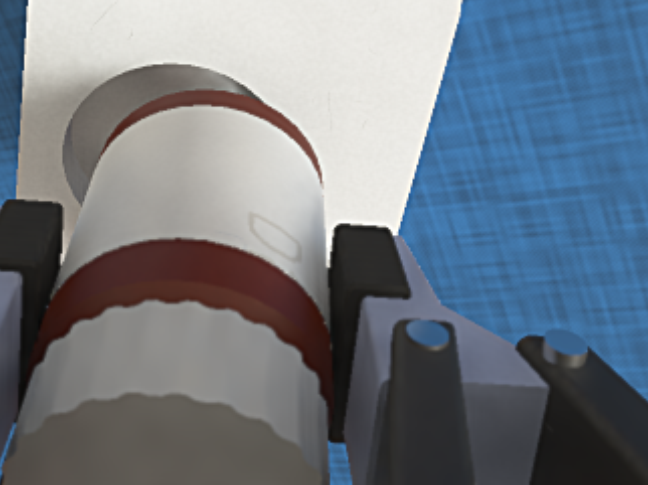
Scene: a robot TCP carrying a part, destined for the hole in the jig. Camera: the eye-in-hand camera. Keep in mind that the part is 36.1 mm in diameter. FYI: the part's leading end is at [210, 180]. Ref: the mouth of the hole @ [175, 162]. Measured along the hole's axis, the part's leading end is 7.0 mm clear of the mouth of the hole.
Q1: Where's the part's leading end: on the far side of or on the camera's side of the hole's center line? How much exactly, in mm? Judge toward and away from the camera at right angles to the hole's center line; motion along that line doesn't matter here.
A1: Camera's side, 2.1 mm
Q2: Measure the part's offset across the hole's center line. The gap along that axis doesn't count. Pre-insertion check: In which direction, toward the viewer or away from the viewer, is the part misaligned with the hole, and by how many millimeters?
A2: Toward the viewer, 2.1 mm
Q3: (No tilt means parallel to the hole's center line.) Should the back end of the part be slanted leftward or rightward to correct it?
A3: It should be slanted rightward.
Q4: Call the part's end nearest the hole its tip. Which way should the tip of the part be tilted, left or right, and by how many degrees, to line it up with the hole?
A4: Left, 2.3 degrees
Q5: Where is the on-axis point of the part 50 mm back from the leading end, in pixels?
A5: [172, 452]
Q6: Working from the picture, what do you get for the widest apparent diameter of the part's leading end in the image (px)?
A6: 198 px
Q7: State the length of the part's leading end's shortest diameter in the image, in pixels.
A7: 162 px
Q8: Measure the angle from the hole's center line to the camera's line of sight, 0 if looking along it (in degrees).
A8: 35.1°
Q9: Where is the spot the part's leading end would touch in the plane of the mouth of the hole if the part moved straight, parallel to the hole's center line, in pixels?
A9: [212, 155]
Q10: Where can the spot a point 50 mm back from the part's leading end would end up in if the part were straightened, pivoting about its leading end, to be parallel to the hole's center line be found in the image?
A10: [190, 453]
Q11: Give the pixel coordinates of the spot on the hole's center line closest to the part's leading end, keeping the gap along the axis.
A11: [171, 187]
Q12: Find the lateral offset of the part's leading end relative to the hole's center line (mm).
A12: 6.5 mm
